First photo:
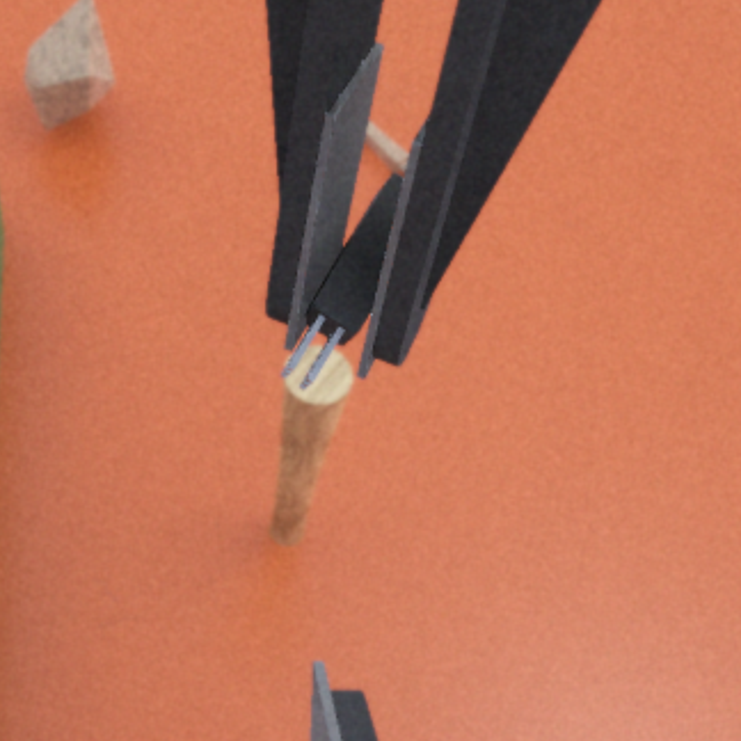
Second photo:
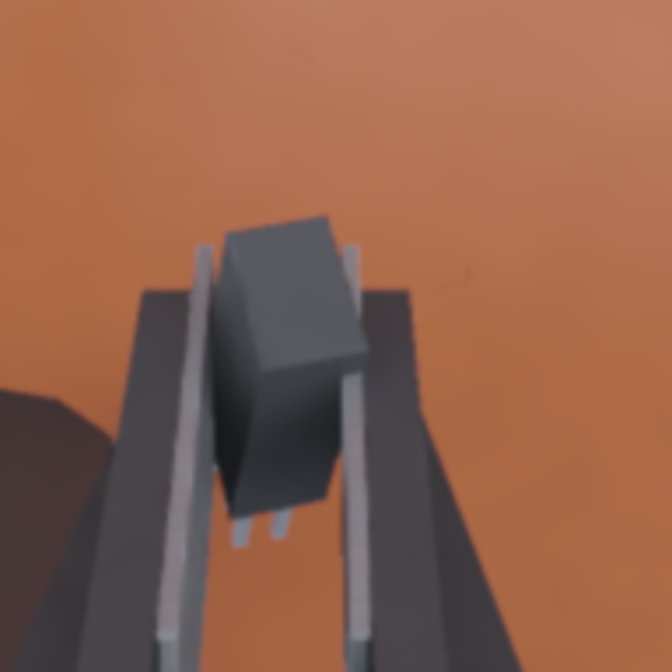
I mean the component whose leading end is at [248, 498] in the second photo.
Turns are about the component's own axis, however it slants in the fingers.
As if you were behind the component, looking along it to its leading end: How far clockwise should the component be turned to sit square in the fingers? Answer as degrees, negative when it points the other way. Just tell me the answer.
15
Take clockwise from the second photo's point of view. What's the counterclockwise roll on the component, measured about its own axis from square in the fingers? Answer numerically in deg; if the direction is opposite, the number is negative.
15
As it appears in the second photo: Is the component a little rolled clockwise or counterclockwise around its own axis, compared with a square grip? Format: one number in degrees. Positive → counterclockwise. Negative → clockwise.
15
